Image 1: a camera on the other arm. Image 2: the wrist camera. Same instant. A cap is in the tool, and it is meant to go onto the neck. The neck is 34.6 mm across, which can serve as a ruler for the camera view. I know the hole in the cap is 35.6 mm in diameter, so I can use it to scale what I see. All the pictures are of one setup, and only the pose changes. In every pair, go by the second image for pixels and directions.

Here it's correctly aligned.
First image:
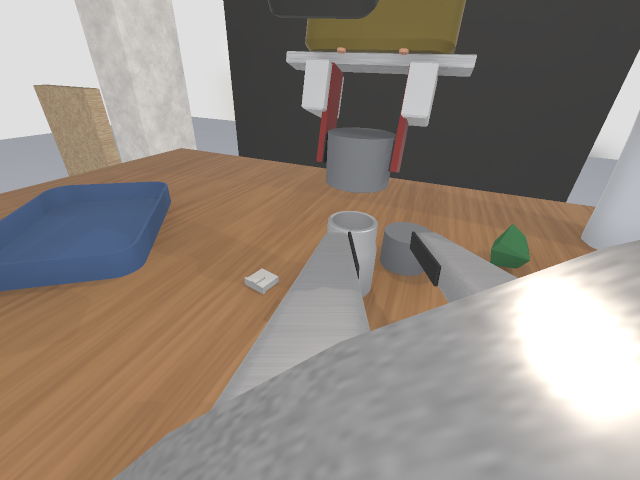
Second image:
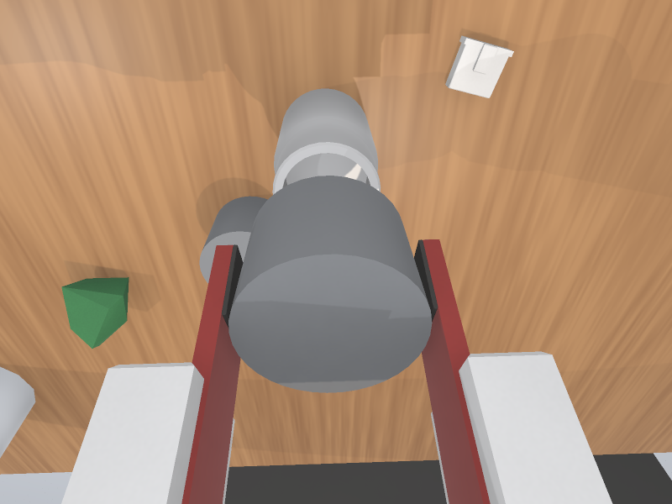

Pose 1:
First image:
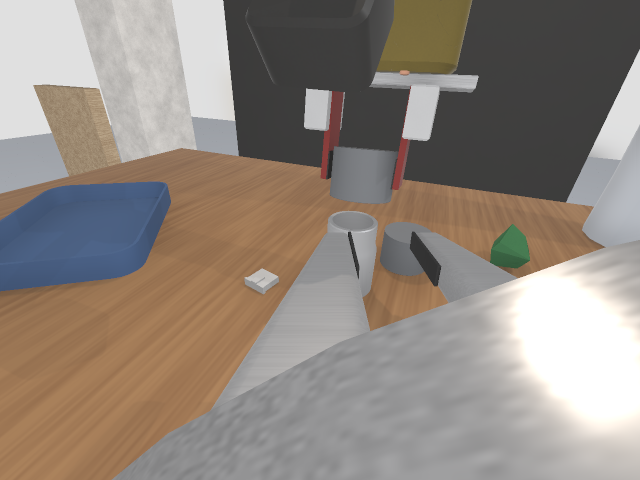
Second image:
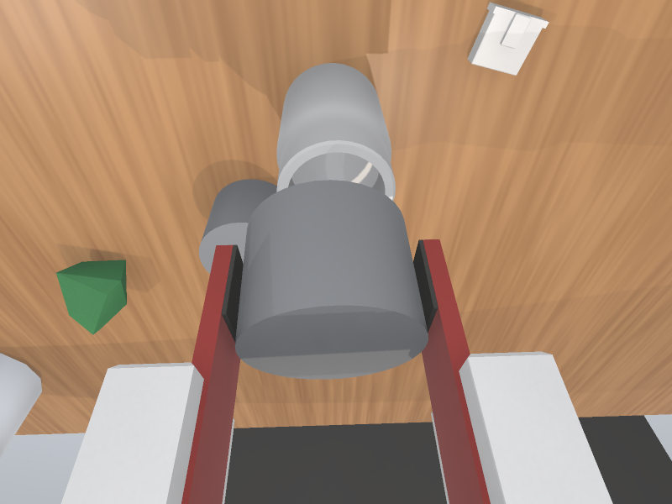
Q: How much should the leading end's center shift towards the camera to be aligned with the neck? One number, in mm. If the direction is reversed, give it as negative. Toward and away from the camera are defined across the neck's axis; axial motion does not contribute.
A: -0.3
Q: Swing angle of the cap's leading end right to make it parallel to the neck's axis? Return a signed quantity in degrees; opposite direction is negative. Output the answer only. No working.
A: 1
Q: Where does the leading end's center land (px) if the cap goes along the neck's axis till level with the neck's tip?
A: (325, 195)
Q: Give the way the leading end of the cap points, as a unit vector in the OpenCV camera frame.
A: [-0.05, -0.81, 0.59]

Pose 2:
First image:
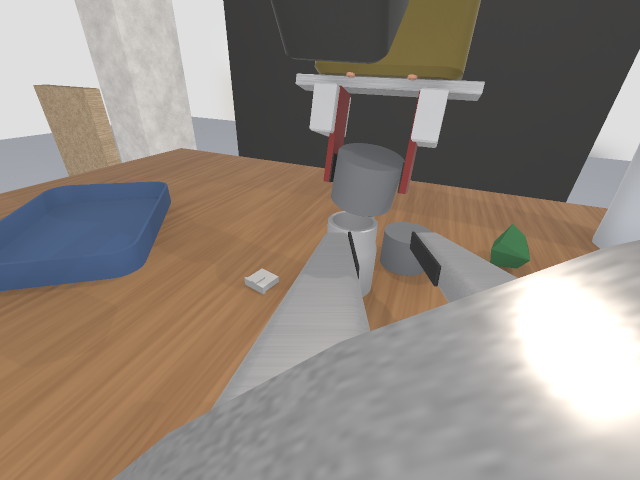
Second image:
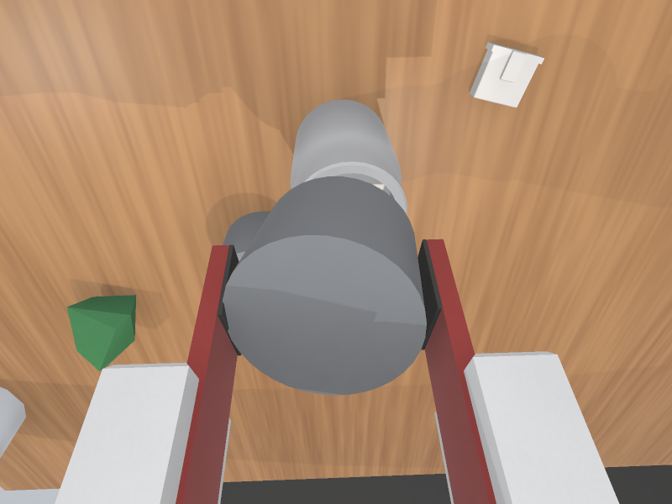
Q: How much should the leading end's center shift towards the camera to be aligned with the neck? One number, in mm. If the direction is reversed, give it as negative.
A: -0.4
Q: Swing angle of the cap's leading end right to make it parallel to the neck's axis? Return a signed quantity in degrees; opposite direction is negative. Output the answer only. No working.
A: -8
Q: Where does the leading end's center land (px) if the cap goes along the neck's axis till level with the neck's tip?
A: (336, 216)
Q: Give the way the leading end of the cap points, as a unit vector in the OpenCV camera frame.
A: [0.12, -0.49, 0.86]

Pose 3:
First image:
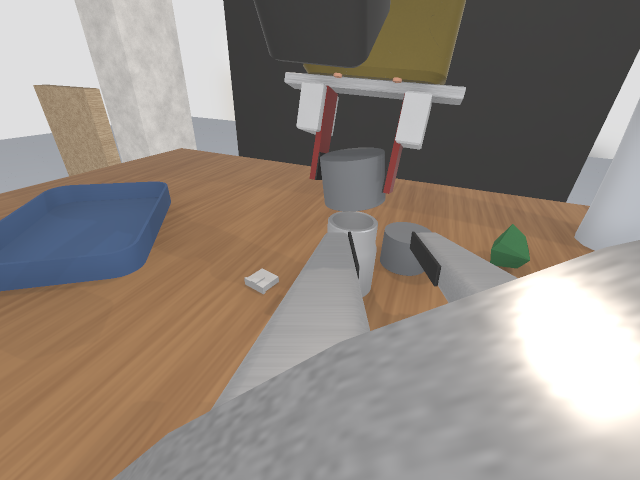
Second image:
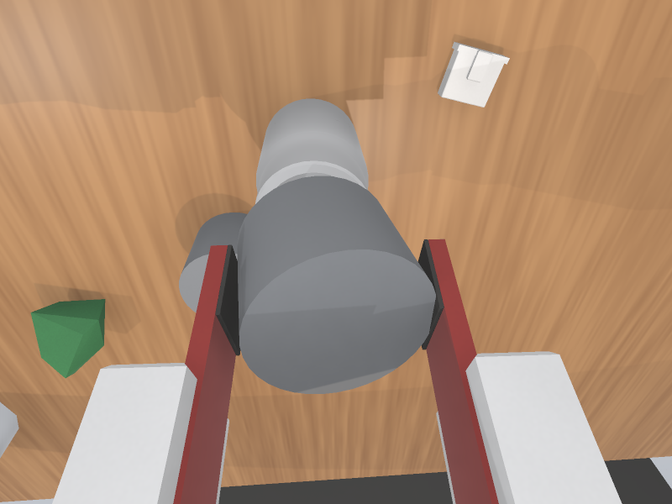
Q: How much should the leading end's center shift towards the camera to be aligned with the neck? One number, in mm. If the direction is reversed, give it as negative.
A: -0.1
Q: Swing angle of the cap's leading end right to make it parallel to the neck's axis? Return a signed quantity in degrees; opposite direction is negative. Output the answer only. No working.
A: 9
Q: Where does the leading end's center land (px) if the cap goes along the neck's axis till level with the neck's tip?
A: (314, 216)
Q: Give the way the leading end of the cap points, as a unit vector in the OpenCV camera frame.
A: [-0.21, -0.56, 0.80]

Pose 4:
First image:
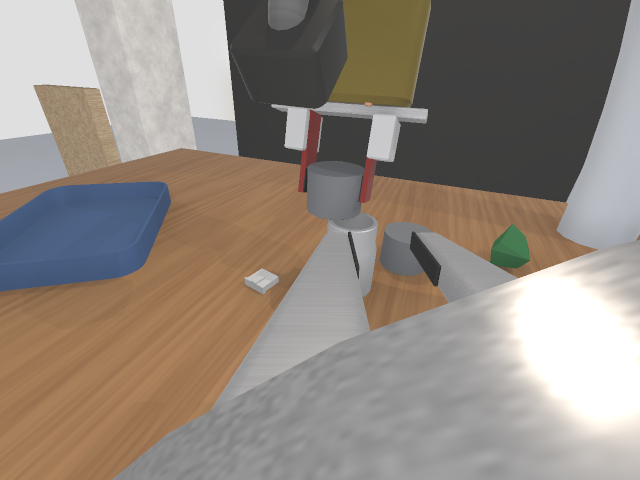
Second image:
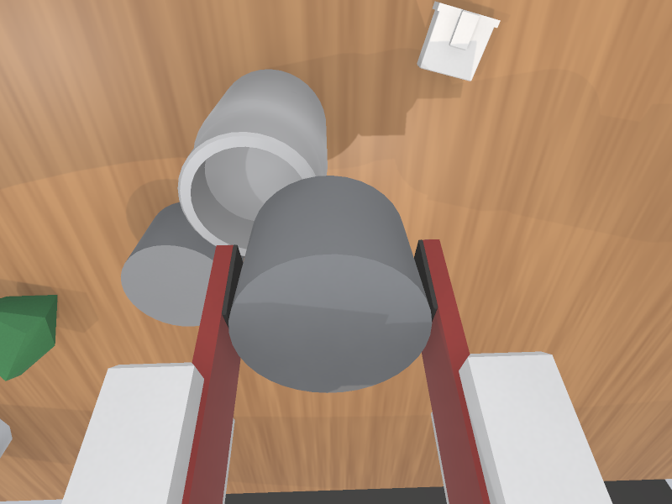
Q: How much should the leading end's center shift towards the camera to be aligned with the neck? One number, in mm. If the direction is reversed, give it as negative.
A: 9.7
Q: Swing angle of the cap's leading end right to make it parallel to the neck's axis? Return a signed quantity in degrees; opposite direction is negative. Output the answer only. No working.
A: 0
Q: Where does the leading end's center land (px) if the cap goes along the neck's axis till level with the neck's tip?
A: (328, 244)
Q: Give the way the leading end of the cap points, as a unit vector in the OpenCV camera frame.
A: [-0.03, -0.59, 0.81]
